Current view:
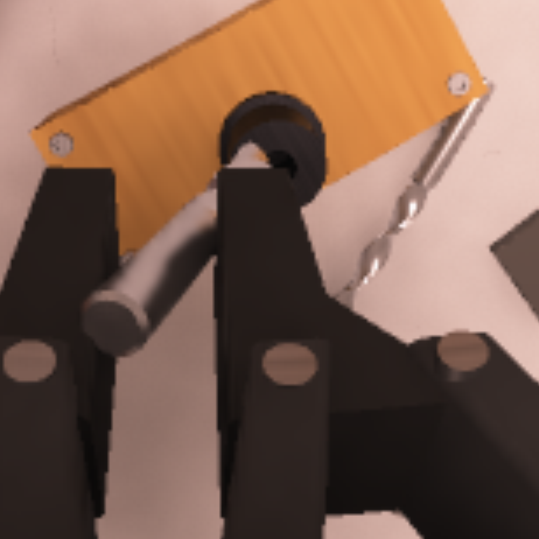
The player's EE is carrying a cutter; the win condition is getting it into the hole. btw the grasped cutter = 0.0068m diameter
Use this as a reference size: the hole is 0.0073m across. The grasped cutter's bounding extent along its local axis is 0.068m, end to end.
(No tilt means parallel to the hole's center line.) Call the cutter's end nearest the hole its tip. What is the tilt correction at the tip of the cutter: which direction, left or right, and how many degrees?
Left, 13°
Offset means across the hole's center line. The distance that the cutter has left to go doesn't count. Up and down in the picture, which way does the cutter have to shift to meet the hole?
Down
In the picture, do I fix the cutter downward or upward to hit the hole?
Fix it downward in the picture.
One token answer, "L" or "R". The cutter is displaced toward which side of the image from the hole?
L
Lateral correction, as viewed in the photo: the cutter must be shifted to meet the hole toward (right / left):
Right
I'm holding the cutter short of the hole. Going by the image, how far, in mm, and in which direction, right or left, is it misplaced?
5.0 mm, left
